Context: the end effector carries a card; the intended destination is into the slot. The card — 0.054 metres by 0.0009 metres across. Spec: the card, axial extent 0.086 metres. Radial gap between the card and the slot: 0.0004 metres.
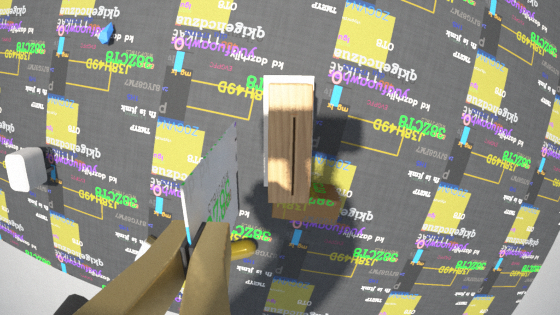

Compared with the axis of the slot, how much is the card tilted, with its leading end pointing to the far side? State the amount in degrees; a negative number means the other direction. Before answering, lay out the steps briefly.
If it were straight, the card would be seen about 19° from end-on
It's seen about 23° from end-on
Its tail end leans 23 - 19 = 4° to the far side, so its leading end points to the near side
So: -4
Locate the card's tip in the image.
(236, 167)
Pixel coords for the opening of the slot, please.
(293, 158)
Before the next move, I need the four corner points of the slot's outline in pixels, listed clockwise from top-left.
(293, 118), (295, 118), (293, 194), (291, 194)
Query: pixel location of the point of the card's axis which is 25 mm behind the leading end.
(228, 184)
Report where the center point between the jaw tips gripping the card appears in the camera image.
(202, 237)
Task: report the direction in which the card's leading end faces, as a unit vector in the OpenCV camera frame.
[0.04, -0.33, 0.94]
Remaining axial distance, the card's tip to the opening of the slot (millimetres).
29.4 mm
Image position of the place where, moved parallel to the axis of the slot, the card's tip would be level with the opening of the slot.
(243, 154)
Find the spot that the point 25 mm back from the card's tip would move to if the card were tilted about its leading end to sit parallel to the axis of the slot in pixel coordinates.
(229, 182)
